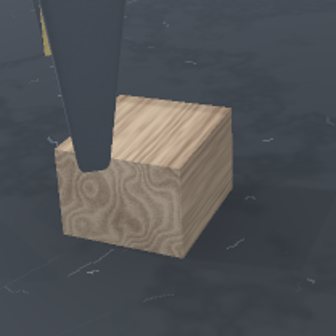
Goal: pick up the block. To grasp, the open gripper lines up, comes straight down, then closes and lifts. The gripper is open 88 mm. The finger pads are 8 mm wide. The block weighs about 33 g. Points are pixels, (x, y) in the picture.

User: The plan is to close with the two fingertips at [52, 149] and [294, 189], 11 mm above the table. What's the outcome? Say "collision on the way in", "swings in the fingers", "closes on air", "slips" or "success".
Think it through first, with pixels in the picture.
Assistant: Way in: clear.
The fingers overlap it by 19 mm from their tips.
Width at the pads: 40 mm
Once gripped, the pads press on it head-on.
Weight: about 33 g
Center of mass: [149, 169], 9 mm horizontally from the middle of where it's gripped
The pads can hold that.
Answer: success
